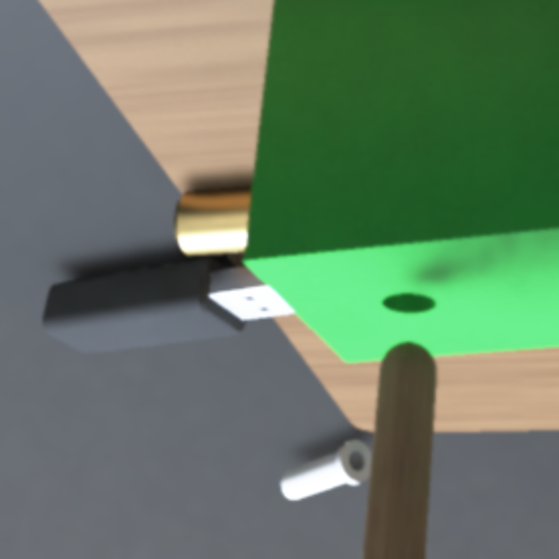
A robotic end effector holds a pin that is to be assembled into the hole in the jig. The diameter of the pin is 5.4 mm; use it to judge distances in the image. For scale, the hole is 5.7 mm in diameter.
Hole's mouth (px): [409, 303]
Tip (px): [410, 342]
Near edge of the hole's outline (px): [409, 292]
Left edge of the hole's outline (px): [381, 302]
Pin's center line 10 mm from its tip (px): [401, 457]
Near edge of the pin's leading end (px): [410, 339]
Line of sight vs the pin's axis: 77 deg
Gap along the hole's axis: 6 mm
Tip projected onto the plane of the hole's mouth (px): [411, 285]
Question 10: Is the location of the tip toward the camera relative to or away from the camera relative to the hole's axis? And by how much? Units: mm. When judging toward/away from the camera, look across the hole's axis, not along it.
Toward, 5 mm
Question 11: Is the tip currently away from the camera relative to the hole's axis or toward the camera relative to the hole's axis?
Toward
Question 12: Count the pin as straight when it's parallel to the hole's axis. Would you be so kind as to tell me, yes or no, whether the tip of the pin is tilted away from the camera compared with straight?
No
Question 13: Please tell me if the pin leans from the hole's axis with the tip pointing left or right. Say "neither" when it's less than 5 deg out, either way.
neither
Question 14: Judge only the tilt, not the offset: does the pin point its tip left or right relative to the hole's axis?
Right
